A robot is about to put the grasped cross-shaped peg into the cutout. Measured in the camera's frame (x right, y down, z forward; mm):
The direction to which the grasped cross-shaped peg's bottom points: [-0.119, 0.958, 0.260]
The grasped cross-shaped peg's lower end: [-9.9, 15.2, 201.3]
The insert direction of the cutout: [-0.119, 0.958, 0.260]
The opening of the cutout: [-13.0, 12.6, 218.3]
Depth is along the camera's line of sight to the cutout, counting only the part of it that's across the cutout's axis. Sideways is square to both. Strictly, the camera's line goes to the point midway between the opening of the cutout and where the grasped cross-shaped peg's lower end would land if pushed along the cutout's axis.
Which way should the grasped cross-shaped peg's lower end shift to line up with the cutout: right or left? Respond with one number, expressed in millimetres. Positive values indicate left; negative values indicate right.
2.6
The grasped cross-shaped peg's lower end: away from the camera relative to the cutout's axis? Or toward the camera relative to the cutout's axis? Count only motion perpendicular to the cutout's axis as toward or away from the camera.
toward
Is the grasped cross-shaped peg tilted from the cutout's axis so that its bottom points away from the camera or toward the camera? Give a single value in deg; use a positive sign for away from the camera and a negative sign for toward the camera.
0
